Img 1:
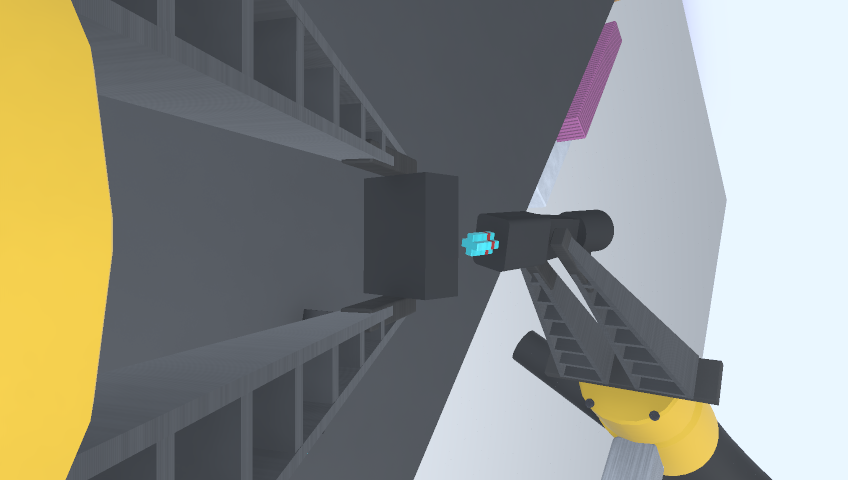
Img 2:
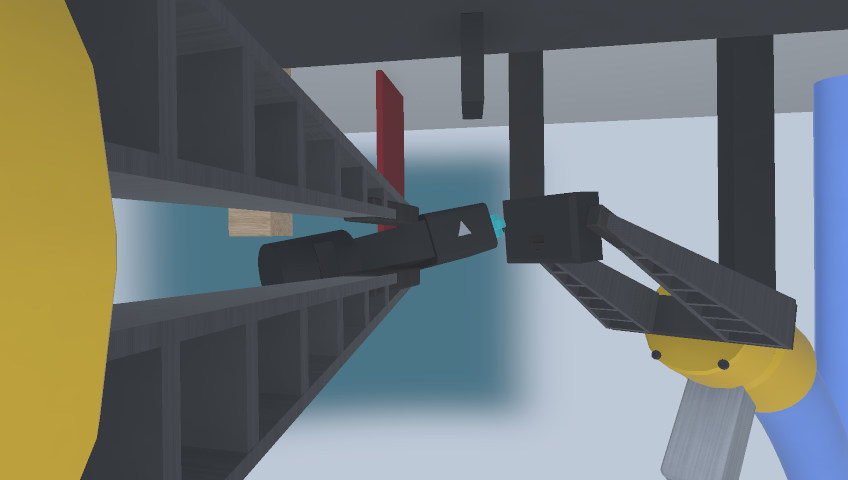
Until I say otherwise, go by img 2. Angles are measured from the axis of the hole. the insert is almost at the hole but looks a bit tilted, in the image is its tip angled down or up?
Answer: its tip is angled up.

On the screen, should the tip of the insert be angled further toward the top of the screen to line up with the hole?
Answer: No

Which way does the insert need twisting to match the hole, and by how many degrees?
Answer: Clockwise, 12°

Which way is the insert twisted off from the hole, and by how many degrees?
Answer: Counterclockwise, 12°

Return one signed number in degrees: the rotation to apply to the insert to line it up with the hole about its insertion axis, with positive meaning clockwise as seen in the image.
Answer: 12

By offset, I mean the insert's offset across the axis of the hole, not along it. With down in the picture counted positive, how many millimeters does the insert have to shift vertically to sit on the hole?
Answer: 6 mm

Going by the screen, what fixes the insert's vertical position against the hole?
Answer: Bring it lower

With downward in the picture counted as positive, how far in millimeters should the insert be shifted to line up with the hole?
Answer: +6 mm

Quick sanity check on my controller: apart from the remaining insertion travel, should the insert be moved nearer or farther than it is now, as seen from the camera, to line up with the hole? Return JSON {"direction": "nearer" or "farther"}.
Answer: {"direction": "farther"}

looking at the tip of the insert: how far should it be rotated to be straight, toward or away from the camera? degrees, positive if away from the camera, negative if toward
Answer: +4°

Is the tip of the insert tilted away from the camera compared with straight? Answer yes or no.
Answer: no

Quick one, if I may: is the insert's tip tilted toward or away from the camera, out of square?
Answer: Toward

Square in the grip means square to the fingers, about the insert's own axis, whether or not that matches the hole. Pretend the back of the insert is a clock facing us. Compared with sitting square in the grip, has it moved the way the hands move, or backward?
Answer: It has moved backward, 12°.
